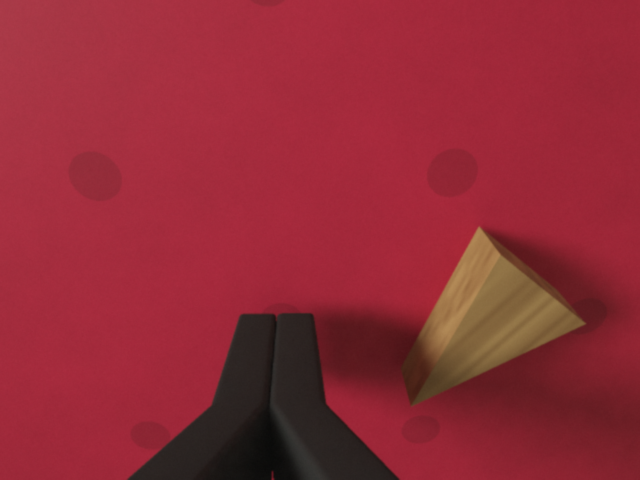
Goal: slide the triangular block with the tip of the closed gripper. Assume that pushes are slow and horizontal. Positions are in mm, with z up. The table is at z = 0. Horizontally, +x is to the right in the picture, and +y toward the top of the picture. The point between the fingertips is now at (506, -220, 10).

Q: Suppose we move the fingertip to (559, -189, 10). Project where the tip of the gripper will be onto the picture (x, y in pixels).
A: (500, 243)

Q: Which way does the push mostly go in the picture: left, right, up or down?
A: right

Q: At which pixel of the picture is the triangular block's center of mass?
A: (486, 314)

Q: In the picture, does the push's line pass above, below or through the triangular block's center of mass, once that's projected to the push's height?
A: Above it

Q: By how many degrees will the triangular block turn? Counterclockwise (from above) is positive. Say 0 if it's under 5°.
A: -24

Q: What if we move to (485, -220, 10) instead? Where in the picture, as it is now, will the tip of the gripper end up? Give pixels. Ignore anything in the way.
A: (197, 352)

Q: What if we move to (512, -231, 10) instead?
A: (300, 383)

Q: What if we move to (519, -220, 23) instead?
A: (331, 386)

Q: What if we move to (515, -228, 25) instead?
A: (315, 420)
